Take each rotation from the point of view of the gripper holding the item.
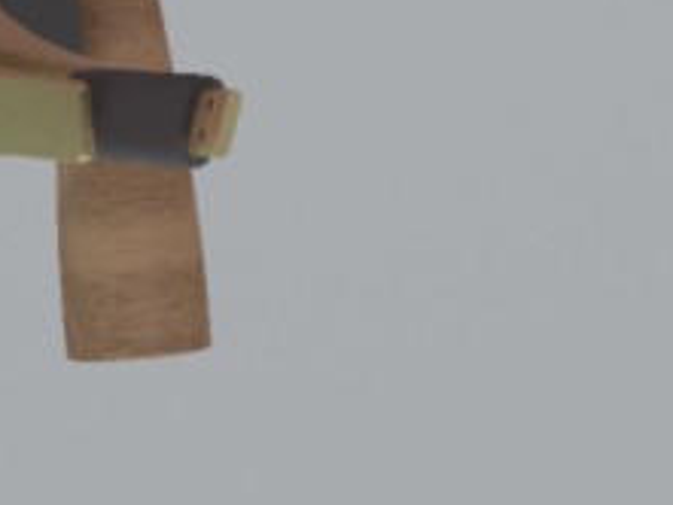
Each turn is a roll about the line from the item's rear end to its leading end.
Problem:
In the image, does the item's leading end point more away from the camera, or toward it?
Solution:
toward
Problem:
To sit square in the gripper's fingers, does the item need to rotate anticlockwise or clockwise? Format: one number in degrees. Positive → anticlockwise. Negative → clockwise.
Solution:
-22.7
